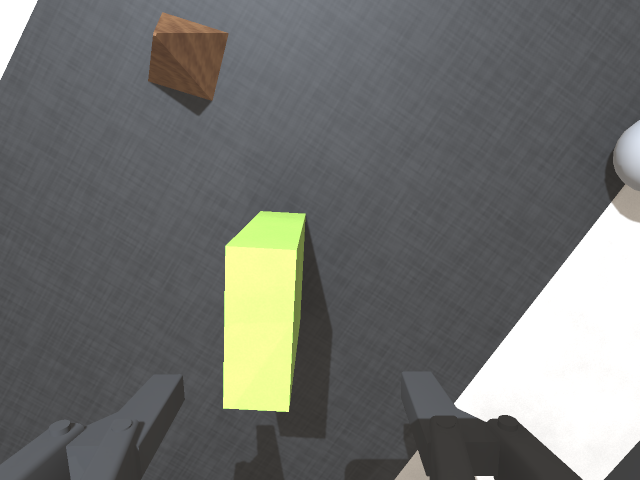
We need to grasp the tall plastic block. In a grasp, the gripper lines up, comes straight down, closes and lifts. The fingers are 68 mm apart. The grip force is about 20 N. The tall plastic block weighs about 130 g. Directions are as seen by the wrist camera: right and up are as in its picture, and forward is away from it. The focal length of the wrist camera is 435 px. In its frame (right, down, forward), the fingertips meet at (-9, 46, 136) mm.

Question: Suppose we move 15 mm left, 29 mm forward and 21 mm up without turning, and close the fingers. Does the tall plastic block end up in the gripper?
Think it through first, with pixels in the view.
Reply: Open fingertips: (167, 306) and (346, 304)
Their height above the table: 81 mm
Way in: clear.
The fingers overlap it by 9 mm from their tips.
Width at the pads: 24 mm
Once gripped, the pads press on it head-on.
Weight: about 130 g
Center of mass: (272, 292), 7 mm horizontally from the middle of where it's gripped
The pads can hold that.
Answer: Yes.
